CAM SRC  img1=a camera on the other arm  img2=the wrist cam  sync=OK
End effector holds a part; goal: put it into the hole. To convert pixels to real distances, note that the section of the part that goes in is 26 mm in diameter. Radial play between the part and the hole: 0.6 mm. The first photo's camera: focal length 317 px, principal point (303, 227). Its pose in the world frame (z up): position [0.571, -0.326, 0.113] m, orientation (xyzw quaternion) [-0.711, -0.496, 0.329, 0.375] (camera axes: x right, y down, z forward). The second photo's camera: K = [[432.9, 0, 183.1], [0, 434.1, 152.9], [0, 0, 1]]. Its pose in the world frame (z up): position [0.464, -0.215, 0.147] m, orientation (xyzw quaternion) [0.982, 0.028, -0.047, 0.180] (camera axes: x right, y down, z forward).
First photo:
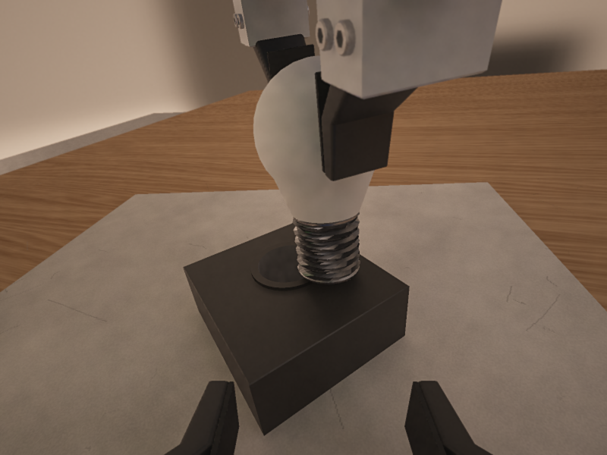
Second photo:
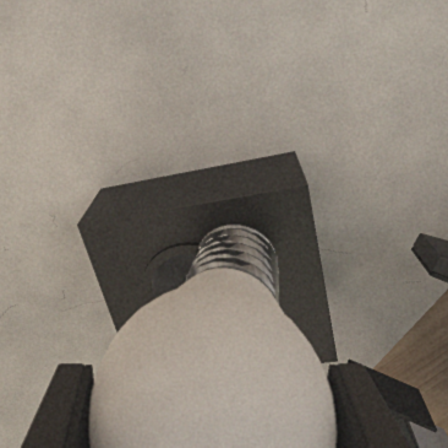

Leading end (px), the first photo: (328, 268)
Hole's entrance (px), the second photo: (192, 289)
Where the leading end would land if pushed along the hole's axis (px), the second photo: (236, 256)
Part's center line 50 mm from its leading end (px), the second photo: (214, 388)
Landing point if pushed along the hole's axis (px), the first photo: (329, 271)
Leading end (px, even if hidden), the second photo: (236, 259)
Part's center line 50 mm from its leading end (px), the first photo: (321, 145)

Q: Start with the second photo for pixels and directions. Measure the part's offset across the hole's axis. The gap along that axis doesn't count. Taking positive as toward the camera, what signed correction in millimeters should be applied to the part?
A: -13.9 mm
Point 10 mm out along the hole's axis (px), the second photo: (189, 310)
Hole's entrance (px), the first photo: (288, 262)
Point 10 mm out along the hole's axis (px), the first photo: (285, 243)

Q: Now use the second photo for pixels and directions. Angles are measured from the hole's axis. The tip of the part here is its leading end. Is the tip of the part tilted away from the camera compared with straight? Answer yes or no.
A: yes
